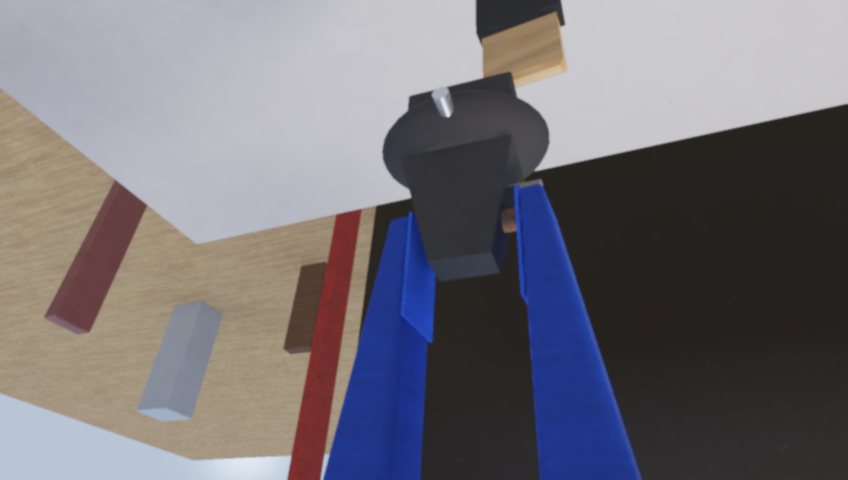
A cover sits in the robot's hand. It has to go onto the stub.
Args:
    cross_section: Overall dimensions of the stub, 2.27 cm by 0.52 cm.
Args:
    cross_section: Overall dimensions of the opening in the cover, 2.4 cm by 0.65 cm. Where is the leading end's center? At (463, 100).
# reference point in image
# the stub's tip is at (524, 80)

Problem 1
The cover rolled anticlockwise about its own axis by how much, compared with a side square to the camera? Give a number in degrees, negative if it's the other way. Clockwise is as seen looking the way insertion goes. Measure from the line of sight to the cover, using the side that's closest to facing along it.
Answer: 15.0

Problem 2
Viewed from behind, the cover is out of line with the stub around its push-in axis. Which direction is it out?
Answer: Clockwise

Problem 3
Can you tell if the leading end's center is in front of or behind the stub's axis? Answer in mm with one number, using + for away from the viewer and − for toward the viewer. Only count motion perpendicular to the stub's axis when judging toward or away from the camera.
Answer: 4.8

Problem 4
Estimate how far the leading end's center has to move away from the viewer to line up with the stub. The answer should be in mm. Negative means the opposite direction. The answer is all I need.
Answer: -4.8

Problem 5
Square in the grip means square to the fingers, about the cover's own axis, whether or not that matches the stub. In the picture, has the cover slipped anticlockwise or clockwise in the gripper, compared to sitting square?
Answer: clockwise

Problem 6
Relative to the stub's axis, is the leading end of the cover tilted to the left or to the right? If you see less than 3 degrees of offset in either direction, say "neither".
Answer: neither

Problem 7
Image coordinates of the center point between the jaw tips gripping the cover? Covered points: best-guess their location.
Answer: (472, 216)

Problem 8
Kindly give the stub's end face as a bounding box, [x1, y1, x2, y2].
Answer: [488, 64, 562, 95]

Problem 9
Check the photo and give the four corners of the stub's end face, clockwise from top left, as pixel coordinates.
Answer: (488, 88), (560, 64), (562, 72), (491, 95)

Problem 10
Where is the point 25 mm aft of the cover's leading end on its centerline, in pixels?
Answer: (463, 163)

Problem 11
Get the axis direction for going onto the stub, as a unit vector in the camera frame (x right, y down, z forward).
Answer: [0.05, -0.81, 0.58]

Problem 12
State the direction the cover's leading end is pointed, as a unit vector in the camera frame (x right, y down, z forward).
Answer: [0.04, -0.81, 0.58]

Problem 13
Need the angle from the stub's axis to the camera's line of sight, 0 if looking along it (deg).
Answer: 38.3

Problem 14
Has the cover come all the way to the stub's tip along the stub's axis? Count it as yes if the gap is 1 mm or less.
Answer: Yes

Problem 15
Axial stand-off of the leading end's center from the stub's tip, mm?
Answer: 0.5 mm

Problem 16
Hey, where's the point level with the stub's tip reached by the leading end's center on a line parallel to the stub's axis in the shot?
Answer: (463, 98)

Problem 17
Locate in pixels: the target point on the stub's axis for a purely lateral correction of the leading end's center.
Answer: (525, 81)

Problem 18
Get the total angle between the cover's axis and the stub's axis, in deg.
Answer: 0.5
